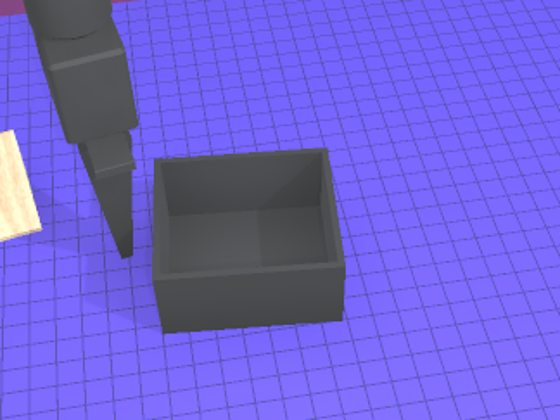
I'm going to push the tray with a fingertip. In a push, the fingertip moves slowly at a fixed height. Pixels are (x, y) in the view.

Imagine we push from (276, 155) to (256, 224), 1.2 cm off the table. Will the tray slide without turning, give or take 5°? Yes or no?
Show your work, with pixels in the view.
In the view, it goes mostly down.
The center of mass is at (247, 245). Projected to the push's height, it's at (248, 253).
The push's line passes through the center of mass.
Pushing down, through the center of mass, slides it with almost no turn.
Answer: Yes
